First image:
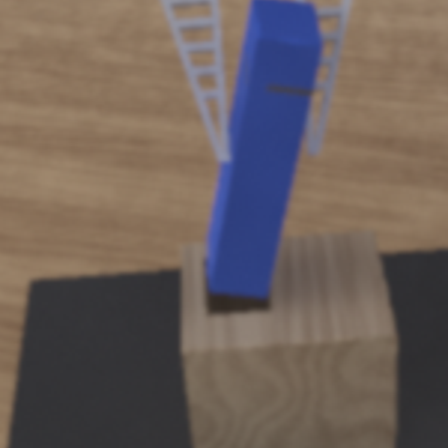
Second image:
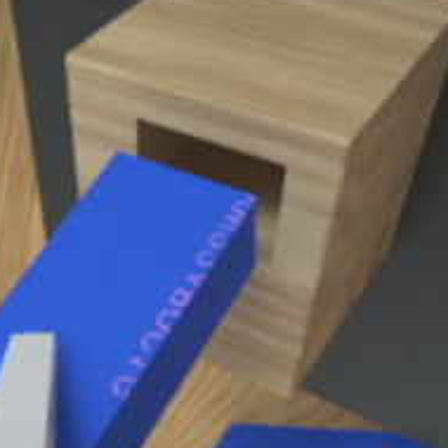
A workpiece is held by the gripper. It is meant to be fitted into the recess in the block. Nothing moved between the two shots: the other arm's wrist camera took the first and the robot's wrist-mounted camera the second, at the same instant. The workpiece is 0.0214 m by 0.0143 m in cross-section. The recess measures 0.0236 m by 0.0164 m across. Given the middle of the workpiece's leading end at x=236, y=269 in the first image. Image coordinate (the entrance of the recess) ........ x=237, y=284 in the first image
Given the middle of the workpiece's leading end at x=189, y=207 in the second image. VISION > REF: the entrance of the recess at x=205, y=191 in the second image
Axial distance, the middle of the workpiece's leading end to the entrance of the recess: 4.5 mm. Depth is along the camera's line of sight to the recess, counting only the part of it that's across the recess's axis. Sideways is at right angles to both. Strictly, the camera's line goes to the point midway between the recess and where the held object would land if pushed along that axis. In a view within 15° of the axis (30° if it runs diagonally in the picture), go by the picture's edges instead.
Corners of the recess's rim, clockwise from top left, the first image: x=203, y=258, x=267, y=253, x=273, y=311, x=205, y=316
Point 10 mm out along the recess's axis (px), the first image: x=234, y=251
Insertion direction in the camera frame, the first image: [0.08, 0.78, 0.62]
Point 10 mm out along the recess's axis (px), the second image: x=169, y=228
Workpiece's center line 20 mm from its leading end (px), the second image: x=116, y=313
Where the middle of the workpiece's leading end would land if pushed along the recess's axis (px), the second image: x=205, y=191
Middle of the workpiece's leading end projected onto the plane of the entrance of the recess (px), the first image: x=237, y=284

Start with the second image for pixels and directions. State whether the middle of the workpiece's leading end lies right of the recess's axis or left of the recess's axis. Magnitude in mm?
0.0 mm

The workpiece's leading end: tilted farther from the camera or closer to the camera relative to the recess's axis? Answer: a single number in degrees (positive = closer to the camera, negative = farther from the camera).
10

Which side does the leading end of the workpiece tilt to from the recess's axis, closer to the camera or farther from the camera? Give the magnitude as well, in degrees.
10 degrees closer

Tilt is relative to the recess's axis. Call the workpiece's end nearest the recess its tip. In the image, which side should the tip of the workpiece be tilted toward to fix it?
Right

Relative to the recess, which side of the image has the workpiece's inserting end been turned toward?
Left

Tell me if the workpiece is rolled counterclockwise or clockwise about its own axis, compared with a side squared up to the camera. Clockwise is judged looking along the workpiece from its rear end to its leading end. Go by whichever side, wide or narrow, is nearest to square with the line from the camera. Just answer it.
Counterclockwise
